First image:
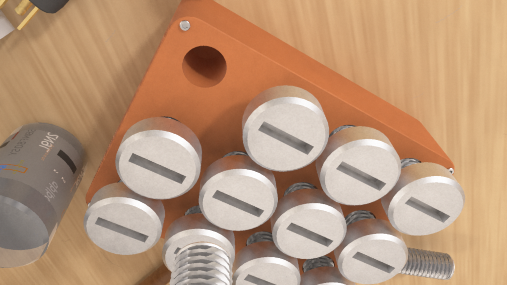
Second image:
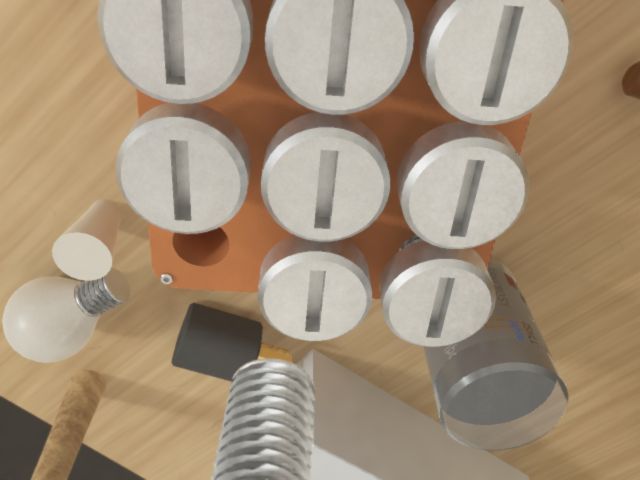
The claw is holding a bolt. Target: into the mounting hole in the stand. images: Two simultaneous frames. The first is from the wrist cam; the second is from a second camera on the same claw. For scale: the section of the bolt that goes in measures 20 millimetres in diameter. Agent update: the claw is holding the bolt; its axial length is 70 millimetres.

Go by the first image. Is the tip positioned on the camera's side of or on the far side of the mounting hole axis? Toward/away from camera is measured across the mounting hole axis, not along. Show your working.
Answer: The first image: tip at (203, 262), mounting hole at (204, 67)
The second image: tip at (273, 386), mounting hole at (200, 243)
Let g be the gap along the axis, d the offset away from the first image's camera, and s the offset to the right in the first image
s ≈ 6.9 mm
In the first image it looks 64.4 mm out along the axis: 0.37 g + 0.93 d - 0.04 s = 64.4
In the second image it looks 27.9 mm out along the axis: 0.57 g - 0.49 d - 0.66 s = 27.9
Solving: g = 87.0 mm, d = 34.9 mm
So: far side
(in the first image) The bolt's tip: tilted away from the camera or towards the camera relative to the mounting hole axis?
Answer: away
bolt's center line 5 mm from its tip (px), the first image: (202, 273)
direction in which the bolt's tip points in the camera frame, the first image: [-0.04, -0.47, 0.88]
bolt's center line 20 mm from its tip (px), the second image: (263, 461)
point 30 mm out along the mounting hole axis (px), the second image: (187, 294)
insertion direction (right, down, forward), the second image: [-0.02, -0.55, 0.83]
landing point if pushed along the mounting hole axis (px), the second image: (284, 201)
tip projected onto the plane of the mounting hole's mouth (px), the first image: (212, 133)
